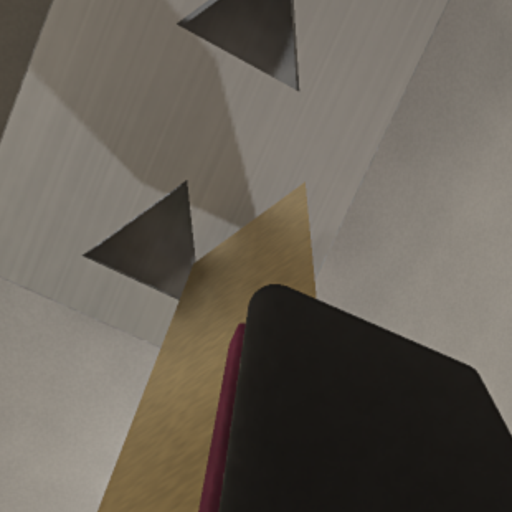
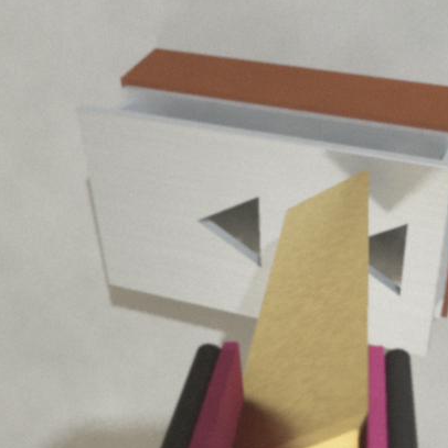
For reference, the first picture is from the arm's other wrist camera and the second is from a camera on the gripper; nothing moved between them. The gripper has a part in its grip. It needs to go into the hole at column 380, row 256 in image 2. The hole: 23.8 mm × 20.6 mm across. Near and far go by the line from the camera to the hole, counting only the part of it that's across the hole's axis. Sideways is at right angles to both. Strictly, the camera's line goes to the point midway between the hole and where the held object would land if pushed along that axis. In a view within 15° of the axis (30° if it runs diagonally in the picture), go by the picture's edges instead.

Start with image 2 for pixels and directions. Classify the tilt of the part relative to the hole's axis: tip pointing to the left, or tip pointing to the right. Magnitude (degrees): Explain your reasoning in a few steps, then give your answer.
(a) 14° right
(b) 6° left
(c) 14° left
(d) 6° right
Tip at [340, 208]
50 mm back along its center line: [329, 325]
If it were straight, that would be at [258, 318]
The difference has a component of 64.4 px to the right
At about 5.38 px/mm, that's 64.4 / 5.38 = 12.0 mm
Its back end leans asin(12.0 / 50) = 14° that way, so its tip points to the left
Final answer: c

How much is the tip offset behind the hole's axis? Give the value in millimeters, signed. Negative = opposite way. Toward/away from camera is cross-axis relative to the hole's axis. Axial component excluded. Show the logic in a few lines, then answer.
Tip at [340, 208], hole at [380, 256]
Gap along the axis ≈ 11.4 mm
Pushed straight in, it lands at [354, 191]
Its miss has a component of 41.5 px toward the viewer
Scale that way ≈ 3.15 px/mm
Offset = 41.5 / 3.15 = 13.2 mm
Final answer: -13.2

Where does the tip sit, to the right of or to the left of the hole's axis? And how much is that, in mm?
15.6 mm left
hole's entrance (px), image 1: [157, 249]
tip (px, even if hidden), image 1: [271, 253]
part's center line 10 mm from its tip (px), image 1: [270, 272]
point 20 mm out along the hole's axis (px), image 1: [147, 254]
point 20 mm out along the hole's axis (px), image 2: [359, 294]
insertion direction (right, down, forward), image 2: [0.30, -0.50, 0.81]
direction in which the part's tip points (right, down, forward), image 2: [0.03, -0.52, 0.85]
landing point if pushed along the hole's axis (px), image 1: [266, 251]

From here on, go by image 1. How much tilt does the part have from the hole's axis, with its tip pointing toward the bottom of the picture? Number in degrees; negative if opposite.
-14

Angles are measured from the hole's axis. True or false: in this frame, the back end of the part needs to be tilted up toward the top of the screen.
True
